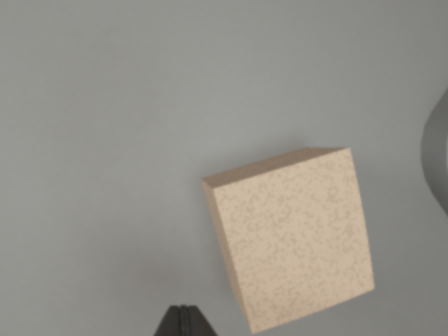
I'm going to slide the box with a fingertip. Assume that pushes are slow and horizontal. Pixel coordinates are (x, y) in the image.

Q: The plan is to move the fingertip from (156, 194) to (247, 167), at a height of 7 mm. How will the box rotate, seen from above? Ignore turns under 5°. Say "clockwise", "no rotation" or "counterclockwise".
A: clockwise
